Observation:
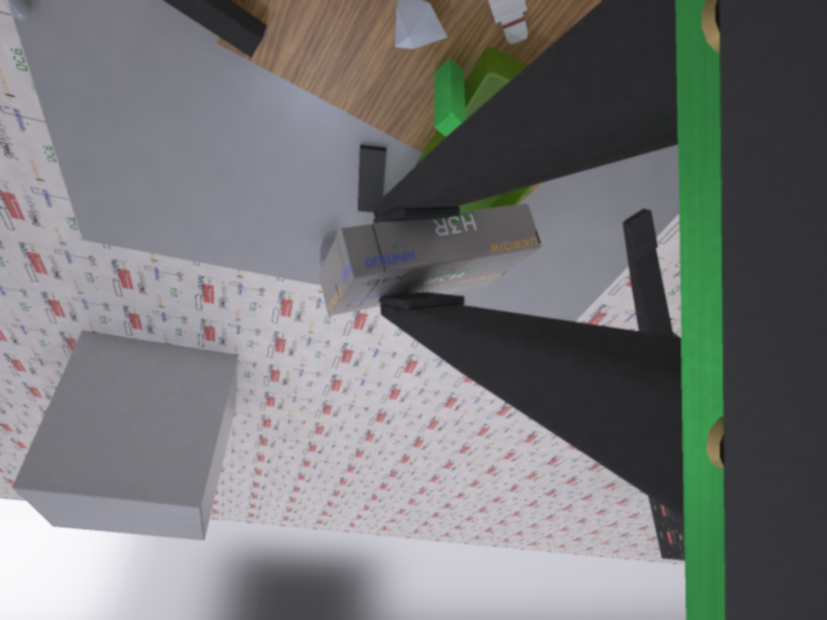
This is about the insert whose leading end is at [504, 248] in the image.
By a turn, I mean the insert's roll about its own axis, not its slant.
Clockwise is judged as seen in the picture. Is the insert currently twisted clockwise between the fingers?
no
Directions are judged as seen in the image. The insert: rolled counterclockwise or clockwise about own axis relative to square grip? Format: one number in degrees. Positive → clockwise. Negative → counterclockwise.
-19
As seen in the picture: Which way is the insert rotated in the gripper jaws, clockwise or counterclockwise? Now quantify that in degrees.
19° counterclockwise
